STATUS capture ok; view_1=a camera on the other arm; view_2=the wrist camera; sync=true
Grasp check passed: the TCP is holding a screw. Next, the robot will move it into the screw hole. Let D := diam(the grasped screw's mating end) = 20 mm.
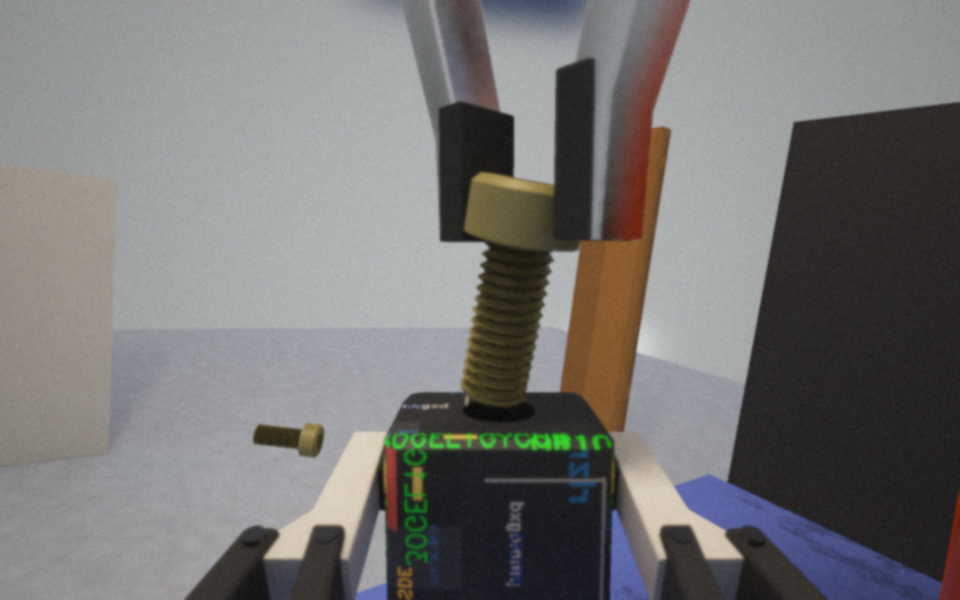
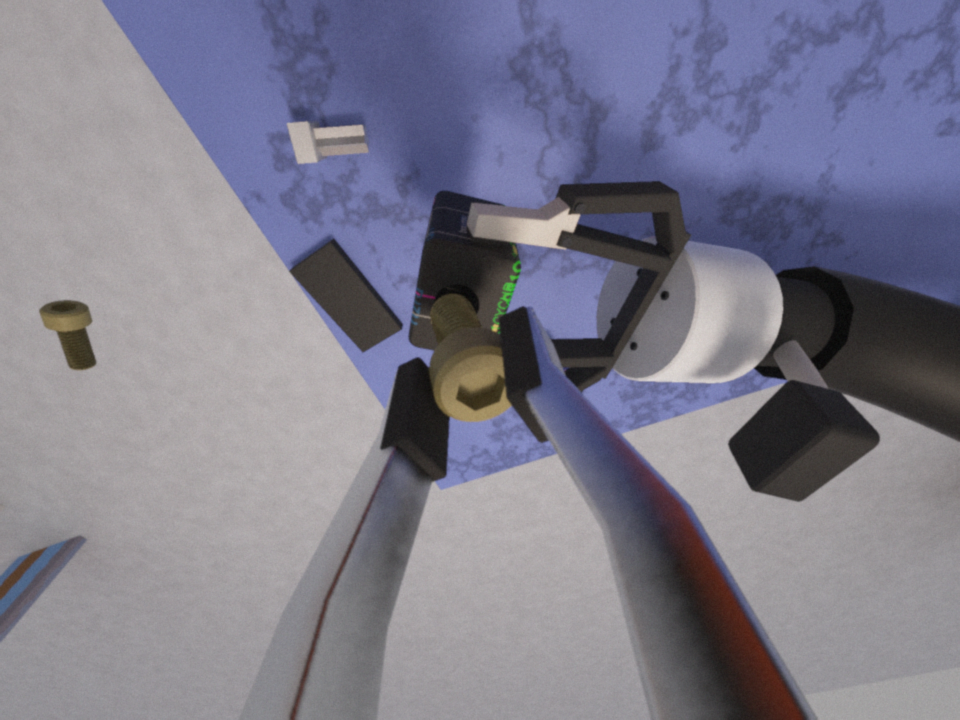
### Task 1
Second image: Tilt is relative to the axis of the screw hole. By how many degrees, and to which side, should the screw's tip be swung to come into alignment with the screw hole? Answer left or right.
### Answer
11 degrees, right

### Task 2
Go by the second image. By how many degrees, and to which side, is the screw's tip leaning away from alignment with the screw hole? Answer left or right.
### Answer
11 degrees, left

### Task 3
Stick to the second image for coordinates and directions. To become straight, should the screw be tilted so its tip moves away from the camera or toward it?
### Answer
It should be tilted so its tip moves toward the camera.

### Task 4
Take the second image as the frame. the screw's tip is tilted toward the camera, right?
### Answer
no

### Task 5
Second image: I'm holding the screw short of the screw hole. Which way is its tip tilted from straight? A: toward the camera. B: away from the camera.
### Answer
B

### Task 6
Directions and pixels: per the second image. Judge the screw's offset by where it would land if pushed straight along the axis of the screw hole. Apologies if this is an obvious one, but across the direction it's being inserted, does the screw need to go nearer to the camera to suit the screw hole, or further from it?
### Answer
nearer

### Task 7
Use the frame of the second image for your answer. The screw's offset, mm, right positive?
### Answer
-2.2 mm

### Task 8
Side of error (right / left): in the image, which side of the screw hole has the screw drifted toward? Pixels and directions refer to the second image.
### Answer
Left
